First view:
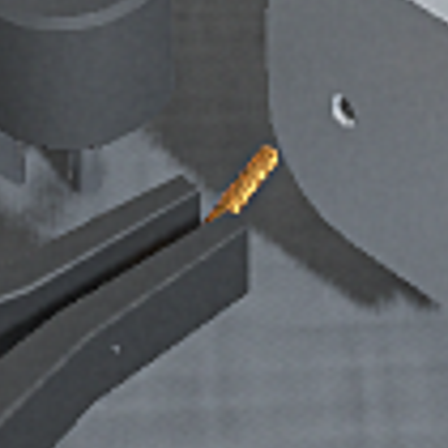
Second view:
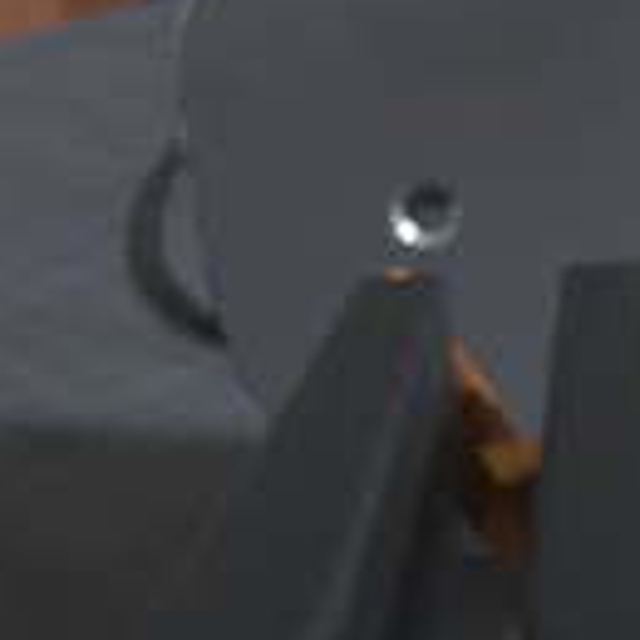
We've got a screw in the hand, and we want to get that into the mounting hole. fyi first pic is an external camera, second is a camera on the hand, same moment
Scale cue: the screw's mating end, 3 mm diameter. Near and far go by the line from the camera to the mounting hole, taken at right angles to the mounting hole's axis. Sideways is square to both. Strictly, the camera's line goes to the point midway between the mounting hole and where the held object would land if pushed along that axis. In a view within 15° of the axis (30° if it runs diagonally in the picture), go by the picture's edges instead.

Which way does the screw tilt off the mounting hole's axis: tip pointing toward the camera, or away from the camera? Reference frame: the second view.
away
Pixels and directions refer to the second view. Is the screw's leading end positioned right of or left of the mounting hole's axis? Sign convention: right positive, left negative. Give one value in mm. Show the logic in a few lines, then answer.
Tip at (393, 292), mounting hole at (425, 212)
Gap along the axis ≈ 14.0 mm
Pushed straight in, it lands at (425, 212)
Its miss has a component of 1.0 px left
Scale that way ≈ 14.99 px/mm
Offset = 1.0 / 14.99 = 0.1 mm
So: -0.1
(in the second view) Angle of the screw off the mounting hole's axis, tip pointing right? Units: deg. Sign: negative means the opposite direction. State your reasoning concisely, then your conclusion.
Tip at (393, 292)
20 mm back along its center line: (485, 441)
If it were straight, that would be at (331, 456)
The difference has a component of 138.5 px right
At about 21.5 px/mm, that's 138.5 / 21.5 = 6.4 mm
Its tail end leans asin(6.4 / 20) = 19° that way, so its tip points left
So: -19
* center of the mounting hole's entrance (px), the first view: (343, 111)
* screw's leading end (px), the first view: (269, 154)
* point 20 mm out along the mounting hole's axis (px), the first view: (236, 174)
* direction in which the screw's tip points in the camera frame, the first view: [0.40, -0.54, 0.74]
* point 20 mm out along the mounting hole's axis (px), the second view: (378, 335)
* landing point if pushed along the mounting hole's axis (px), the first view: (343, 111)
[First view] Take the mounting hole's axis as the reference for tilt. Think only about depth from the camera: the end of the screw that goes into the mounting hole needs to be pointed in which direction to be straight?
Toward the camera
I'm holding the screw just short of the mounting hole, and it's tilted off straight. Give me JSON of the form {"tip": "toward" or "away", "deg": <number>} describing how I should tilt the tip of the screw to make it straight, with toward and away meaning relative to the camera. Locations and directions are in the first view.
{"tip": "toward", "deg": 14}
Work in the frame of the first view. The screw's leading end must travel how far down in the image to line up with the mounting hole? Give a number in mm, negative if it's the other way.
+0.1
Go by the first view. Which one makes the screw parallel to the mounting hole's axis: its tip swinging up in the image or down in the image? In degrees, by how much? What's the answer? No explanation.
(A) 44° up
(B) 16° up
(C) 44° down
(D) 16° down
D
